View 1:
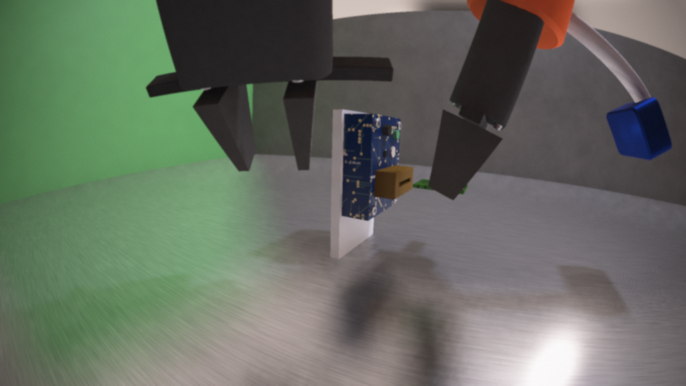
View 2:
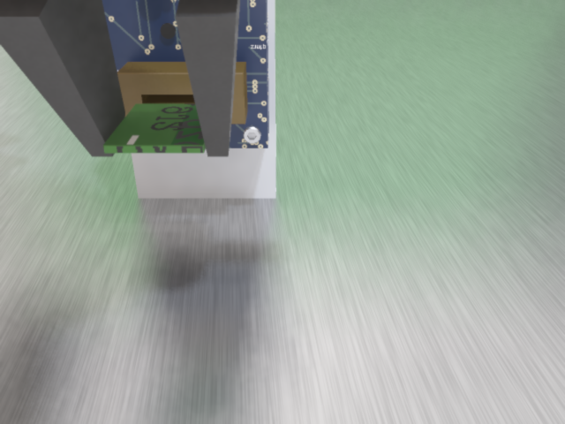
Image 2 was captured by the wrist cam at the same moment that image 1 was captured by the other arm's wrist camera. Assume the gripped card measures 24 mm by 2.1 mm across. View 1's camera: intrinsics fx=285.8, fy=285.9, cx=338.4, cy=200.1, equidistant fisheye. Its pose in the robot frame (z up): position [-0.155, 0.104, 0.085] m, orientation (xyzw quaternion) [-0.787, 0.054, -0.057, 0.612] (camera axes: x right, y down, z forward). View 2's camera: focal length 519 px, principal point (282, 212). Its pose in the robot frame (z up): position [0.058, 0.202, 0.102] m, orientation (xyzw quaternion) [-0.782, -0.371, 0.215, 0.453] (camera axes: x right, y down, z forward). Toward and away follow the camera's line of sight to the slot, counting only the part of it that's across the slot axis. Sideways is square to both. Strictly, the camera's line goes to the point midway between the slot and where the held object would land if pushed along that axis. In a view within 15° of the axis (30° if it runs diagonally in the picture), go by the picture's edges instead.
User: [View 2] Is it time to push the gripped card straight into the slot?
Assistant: Yes. It's lined up and straight, so guide it straight in.
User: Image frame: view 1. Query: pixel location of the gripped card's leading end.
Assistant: (417, 182)
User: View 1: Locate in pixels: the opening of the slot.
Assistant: (405, 182)
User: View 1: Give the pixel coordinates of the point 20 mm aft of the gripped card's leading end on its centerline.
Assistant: (447, 186)
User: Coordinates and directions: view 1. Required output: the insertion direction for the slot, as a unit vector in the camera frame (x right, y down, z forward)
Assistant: [-0.86, -0.14, 0.48]
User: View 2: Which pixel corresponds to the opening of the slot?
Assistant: (182, 99)
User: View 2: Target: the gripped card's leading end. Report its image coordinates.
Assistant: (177, 107)
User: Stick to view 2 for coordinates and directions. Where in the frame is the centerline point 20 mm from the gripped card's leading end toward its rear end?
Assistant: (163, 131)
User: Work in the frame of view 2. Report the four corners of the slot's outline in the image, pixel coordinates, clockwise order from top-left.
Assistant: (141, 94), (222, 94), (223, 104), (142, 104)
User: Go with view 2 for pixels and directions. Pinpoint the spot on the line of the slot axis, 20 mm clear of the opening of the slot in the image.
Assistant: (170, 122)
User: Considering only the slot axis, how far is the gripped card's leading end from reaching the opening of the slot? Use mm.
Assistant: 9 mm
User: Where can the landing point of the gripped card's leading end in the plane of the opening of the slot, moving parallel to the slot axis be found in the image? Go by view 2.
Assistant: (182, 98)
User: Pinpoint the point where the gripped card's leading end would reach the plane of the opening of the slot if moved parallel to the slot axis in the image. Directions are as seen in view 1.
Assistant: (405, 181)
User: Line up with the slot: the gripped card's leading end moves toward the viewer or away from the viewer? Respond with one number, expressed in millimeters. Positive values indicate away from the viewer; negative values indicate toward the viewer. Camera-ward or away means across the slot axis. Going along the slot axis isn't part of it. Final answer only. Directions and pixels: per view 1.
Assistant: 0
